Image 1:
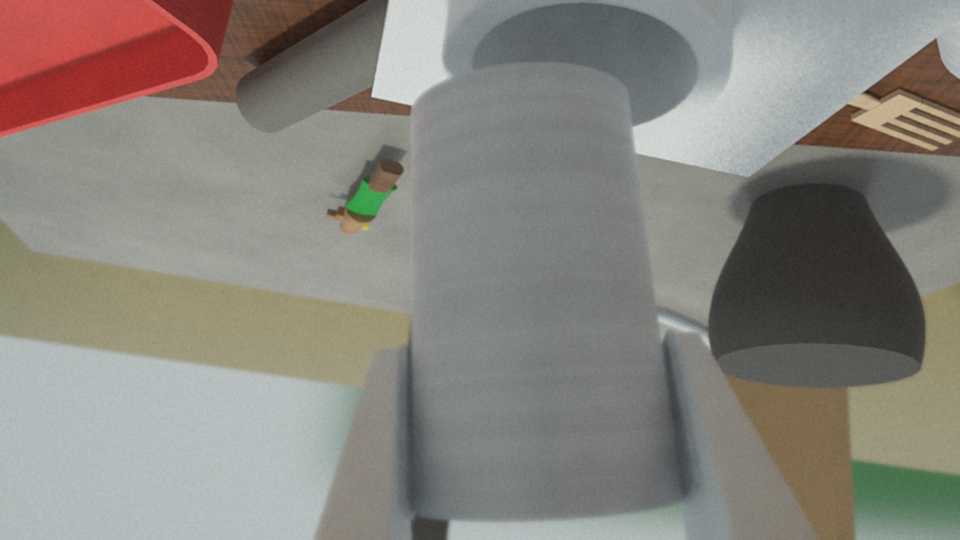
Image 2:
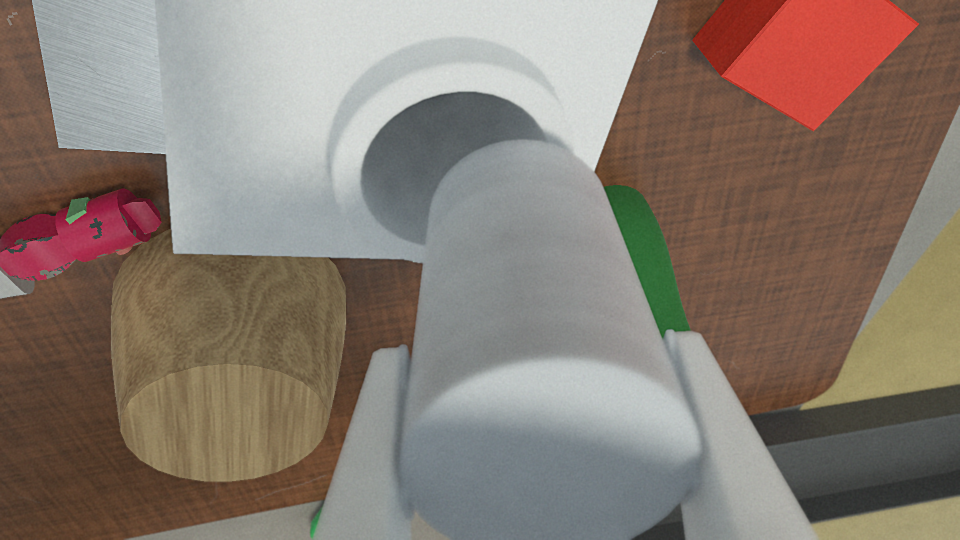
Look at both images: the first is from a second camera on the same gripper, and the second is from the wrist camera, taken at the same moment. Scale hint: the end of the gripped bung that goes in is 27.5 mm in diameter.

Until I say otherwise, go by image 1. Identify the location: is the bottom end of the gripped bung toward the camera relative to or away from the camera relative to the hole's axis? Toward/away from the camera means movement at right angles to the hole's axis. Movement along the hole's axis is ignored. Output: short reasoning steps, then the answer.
Image 1: tip at [519, 110], hole at [582, 75]
Image 2: tip at [518, 221], hole at [456, 175]
Let g be the gap along the axis, d the offset away from image 1's camera, and s the offset to the right in image 1
s ≈ -7.5 mm
In image 1 it looks 4.4 mm out along the axis: 0.83 g + 0.55 d + 0.02 s = 4.4
In image 2 it looks 8.7 mm out along the axis: 0.62 g - 0.78 d - 0.11 s = 8.7
Solving: g = 8.0 mm, d = -3.8 mm
So: Toward

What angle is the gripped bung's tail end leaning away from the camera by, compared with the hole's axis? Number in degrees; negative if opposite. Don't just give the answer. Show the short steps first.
If it were straight, the gripped bung would be seen about 59° from end-on
It's seen about 68° from end-on
Its tail end leans 68 - 59 = 9° away from the camera, so its tip points toward the camera
So: +9

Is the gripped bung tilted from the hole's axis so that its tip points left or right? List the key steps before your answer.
Tip at [519, 110]
30 mm back along its center line: [536, 360]
If it were straight, that would be at [494, 353]
The difference has a component of 41.2 px right
At about 9.07 px/mm, that's 41.2 / 9.07 = 4.5 mm
Its tail end leans asin(4.5 / 30) = 9° that way, so its tip points left
So: Left
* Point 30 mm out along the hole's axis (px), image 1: [566, 299]
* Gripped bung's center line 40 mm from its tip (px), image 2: [544, 428]
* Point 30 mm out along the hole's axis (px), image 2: [498, 324]
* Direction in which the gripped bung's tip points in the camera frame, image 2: [-0.03, -0.59, 0.81]
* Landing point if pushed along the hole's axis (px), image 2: [507, 187]
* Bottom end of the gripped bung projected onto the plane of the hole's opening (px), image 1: [524, 54]

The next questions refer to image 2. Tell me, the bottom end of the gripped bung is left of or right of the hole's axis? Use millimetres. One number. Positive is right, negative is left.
+6.7
